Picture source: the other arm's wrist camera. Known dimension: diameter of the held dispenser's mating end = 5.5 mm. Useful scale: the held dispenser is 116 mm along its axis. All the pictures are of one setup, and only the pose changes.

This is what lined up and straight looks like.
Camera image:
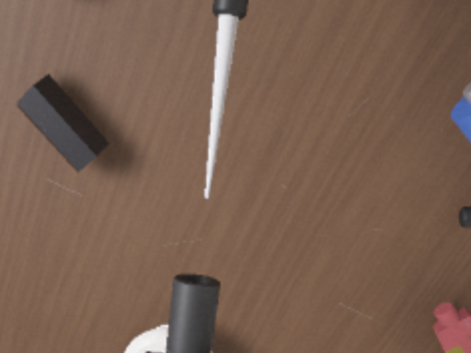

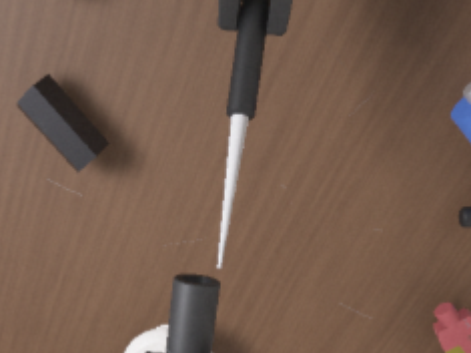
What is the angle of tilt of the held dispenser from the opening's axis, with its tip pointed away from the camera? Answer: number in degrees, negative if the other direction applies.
-18
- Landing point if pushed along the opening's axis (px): (218, 276)

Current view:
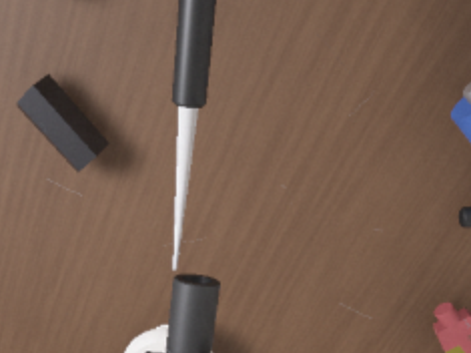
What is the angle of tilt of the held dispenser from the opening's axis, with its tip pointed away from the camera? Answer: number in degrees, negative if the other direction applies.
12
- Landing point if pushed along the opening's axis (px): (174, 274)

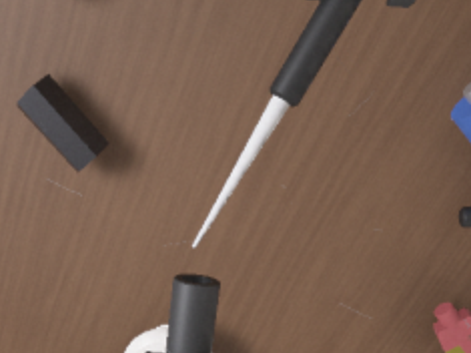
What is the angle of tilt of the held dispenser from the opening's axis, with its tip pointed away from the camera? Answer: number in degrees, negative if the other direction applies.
2
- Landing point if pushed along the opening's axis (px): (190, 277)

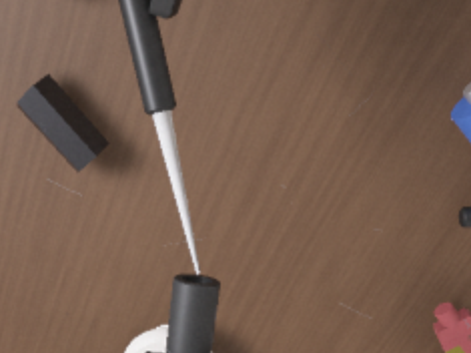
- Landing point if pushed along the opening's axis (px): (197, 277)

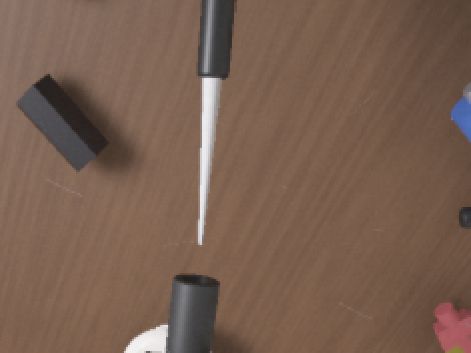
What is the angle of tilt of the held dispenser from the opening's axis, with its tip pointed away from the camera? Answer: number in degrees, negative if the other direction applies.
3
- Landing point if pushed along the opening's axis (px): (197, 273)

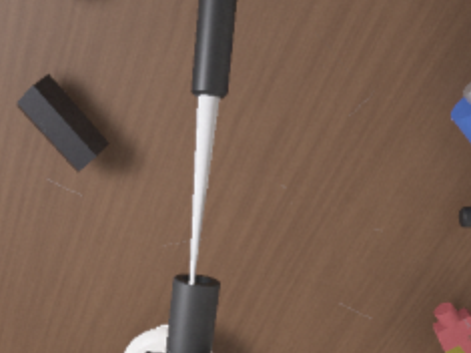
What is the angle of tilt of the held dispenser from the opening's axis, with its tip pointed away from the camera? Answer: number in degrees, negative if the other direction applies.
-3
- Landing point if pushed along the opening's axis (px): (190, 294)

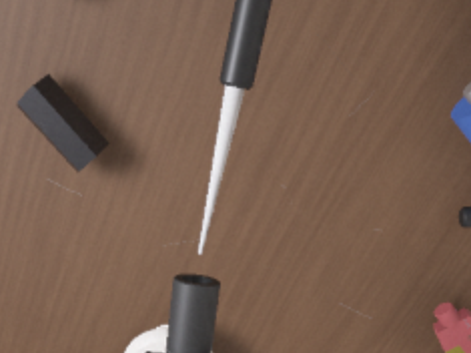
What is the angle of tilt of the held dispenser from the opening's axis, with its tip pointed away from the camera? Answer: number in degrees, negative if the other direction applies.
7
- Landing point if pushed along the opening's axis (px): (197, 277)
